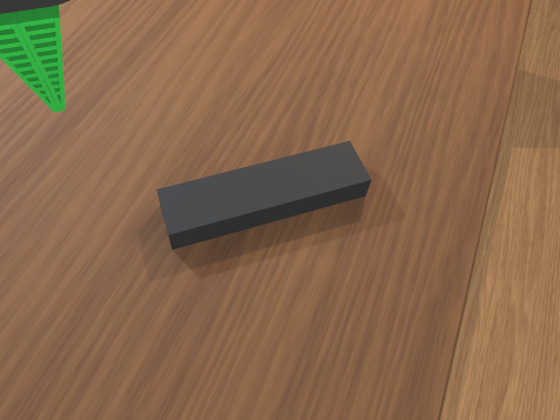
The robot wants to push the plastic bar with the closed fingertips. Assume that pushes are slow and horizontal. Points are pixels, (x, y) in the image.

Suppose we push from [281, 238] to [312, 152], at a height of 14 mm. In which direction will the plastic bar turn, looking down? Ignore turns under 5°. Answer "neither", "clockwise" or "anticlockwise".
anticlockwise
